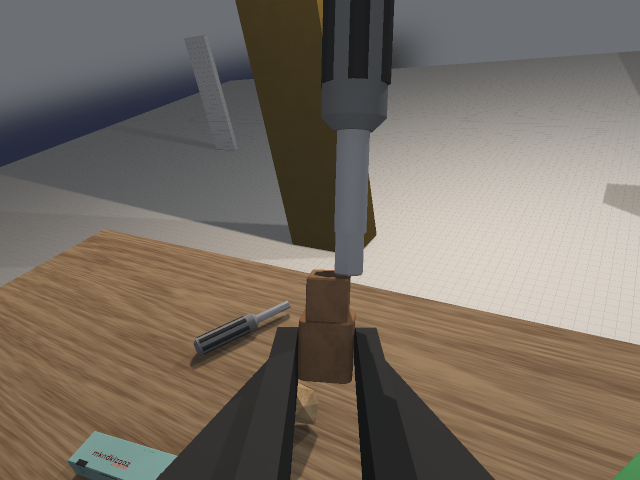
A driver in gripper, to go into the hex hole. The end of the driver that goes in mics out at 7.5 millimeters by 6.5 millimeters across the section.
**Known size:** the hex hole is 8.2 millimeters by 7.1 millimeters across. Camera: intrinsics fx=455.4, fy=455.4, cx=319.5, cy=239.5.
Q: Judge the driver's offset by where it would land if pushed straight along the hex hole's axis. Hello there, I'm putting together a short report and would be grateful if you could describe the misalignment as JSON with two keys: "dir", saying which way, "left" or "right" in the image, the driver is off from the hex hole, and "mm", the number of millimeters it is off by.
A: {"dir": "right", "mm": 4.6}
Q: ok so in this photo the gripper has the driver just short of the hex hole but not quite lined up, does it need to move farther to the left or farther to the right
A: farther to the left
